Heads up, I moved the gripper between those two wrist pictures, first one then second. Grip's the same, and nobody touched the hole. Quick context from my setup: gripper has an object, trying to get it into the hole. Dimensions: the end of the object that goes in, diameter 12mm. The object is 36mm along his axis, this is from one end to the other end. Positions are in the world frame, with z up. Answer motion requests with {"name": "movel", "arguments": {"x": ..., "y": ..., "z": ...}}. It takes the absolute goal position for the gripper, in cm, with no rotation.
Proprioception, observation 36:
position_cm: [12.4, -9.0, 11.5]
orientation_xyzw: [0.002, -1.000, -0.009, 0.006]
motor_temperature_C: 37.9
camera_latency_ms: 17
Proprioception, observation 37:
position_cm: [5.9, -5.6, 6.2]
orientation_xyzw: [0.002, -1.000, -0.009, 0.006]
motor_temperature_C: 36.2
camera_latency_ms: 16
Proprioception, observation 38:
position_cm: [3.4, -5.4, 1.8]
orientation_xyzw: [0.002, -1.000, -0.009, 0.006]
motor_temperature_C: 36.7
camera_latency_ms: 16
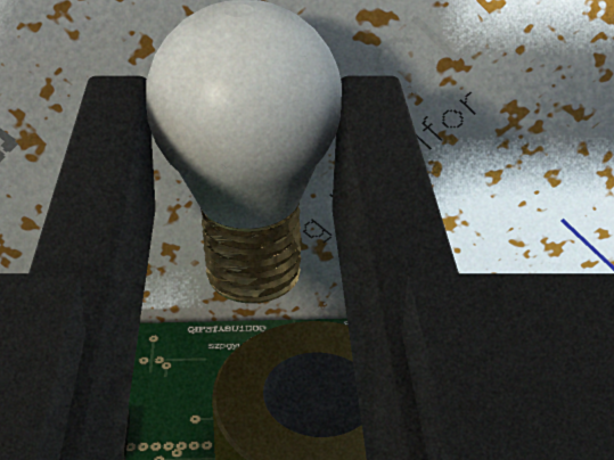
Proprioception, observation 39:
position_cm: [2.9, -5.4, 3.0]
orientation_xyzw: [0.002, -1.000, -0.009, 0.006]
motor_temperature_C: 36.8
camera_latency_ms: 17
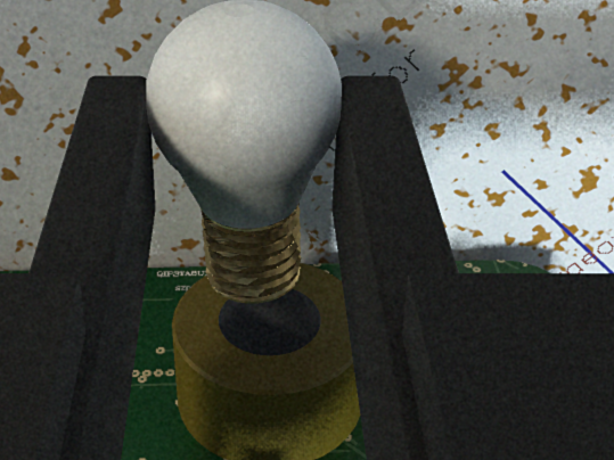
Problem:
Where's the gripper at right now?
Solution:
[2.9, -5.4, 3.0]
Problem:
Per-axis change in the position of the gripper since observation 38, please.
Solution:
[-0.5, 0.0, 1.2]
